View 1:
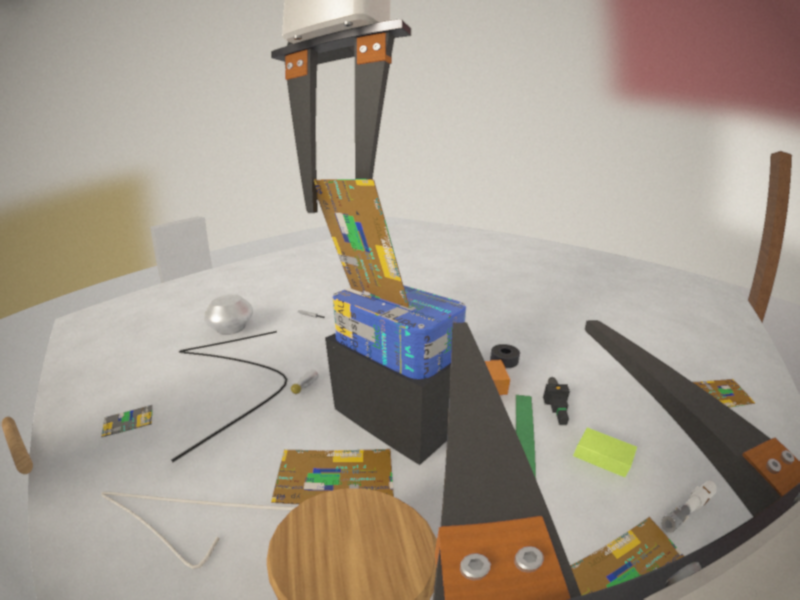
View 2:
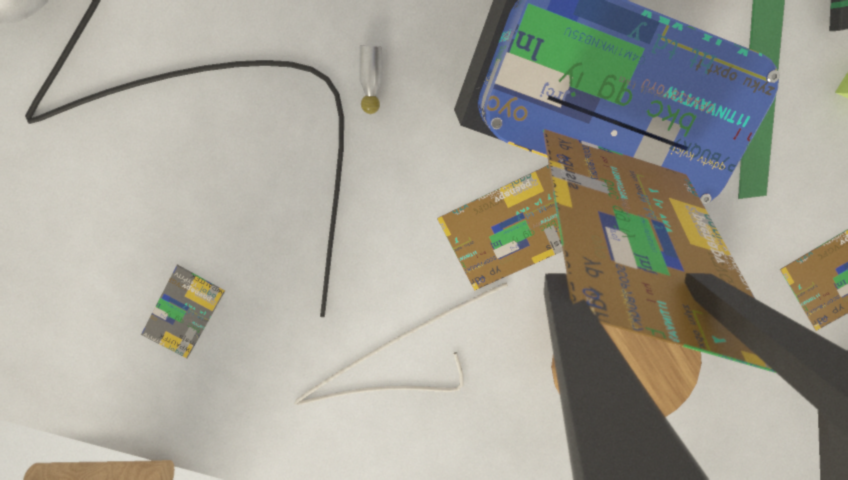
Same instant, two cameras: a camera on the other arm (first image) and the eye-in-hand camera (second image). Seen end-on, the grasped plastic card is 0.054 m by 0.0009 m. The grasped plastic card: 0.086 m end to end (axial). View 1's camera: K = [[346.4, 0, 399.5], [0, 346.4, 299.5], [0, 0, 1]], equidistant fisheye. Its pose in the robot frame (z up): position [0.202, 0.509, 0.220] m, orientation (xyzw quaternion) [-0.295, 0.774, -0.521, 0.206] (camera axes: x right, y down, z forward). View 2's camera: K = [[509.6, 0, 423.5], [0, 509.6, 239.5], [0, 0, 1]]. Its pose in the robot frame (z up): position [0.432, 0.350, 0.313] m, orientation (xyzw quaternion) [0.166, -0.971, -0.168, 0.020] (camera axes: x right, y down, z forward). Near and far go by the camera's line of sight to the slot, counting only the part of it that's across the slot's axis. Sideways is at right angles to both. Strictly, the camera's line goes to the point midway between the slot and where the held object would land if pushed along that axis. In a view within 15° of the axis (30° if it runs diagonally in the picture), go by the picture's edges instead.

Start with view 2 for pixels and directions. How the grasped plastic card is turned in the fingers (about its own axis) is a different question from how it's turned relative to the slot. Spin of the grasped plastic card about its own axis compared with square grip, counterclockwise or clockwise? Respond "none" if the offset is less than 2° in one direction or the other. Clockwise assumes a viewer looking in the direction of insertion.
Clockwise

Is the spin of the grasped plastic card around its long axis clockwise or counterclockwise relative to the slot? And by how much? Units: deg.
Counterclockwise, 2°

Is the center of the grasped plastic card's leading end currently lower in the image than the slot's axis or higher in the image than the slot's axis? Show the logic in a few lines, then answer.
Tip at (615, 152), slot at (618, 123)
Gap along the axis ≈ 7.1 mm
Pushed straight in, it lands at (609, 149)
Its miss has a component of 27.6 px down in the image
Scale that way ≈ 2.94 px/mm
Offset = 27.6 / 2.94 = 9.4 mm
So: Lower

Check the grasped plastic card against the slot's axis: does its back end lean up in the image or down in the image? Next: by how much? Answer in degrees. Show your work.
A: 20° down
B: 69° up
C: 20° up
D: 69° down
Tip at (615, 152)
50 mm back along its center line: (649, 243)
If it were straight, that would be at (681, 186)
The difference has a component of 66.8 px down in the image
At about 3.88 px/mm, that's 66.8 / 3.88 = 17.2 mm
Its back end leans asin(17.2 / 50) = 20° that way, so its tip points up in the image
So: A
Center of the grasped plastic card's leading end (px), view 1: (378, 297)
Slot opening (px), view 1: (387, 303)
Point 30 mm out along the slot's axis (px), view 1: (386, 262)
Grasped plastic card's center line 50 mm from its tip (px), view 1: (356, 233)
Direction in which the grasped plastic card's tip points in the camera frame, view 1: [0.22, 0.77, 0.60]
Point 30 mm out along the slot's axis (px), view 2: (652, 135)
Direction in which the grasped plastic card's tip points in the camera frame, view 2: [0.10, -0.63, 0.77]
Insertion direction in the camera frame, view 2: [0.02, -0.33, 0.94]
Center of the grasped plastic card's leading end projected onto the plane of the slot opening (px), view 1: (378, 307)
